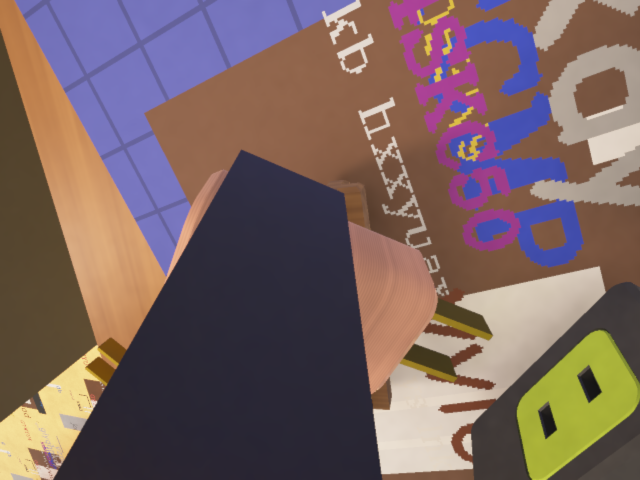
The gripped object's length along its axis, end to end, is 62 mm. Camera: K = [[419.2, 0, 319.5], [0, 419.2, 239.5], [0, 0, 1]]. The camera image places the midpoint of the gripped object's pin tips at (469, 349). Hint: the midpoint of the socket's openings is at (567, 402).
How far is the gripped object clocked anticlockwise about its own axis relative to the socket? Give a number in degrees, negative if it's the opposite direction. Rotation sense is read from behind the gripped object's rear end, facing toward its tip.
+1.3
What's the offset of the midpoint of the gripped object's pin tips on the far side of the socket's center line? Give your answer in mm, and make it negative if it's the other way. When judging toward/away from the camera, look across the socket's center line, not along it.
-1.1
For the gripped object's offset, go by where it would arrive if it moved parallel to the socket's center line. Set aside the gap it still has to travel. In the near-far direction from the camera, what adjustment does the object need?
Move it farther from the camera.
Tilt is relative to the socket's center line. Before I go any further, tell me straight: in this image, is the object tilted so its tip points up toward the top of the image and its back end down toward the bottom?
Yes
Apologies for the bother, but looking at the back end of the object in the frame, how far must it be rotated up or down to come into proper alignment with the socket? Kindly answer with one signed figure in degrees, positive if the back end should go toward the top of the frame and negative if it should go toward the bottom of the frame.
+8.9°
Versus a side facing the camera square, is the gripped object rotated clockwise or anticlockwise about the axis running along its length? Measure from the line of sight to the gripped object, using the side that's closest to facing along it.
Clockwise
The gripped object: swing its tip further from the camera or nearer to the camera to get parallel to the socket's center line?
Nearer
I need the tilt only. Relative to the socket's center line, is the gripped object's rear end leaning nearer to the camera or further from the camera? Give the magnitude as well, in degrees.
Nearer, 13.9°
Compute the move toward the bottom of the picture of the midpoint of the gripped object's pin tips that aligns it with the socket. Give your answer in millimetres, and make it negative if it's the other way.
-0.8
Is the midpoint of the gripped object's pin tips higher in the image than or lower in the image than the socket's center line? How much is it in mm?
Lower, 0.8 mm
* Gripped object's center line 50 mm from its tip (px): (245, 266)
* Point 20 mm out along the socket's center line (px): (483, 353)
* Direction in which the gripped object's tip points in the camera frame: [0.91, 0.36, 0.20]
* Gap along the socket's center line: 23.5 mm
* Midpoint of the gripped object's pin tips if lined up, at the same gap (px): (469, 345)
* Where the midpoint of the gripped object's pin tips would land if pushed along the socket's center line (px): (568, 407)
